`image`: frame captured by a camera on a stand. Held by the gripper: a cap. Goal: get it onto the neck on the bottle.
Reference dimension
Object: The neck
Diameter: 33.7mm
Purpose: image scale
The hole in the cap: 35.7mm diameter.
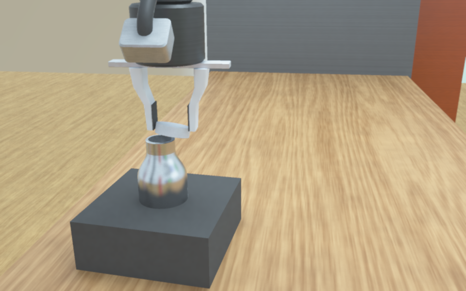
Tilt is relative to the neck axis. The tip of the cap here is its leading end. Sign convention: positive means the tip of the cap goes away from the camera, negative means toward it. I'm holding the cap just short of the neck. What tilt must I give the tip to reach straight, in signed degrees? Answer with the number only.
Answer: 10
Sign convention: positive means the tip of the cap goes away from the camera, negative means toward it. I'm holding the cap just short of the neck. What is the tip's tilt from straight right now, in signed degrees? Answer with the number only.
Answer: -10
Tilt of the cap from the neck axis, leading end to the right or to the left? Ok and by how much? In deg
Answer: Left, 12°
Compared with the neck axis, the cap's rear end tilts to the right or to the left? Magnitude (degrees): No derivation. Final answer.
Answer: Right, 12°
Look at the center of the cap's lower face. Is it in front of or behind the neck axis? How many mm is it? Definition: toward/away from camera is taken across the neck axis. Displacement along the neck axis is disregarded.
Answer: Unclear from this view: somewhere between 15.0 mm in front and 1.0 mm behind. A closer look or another angle would help.
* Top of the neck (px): [160, 138]
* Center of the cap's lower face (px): [172, 134]
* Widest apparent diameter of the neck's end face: 28 px
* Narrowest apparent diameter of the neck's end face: 9 px
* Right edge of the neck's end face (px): [174, 137]
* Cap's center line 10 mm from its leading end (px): [173, 126]
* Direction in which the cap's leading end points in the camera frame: [-0.18, 0.97, 0.14]
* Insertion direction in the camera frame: [0.00, 0.94, 0.34]
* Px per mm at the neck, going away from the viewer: 0.3
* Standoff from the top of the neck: 5.3 mm
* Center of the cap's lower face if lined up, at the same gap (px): [160, 134]
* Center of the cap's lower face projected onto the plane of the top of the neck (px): [172, 139]
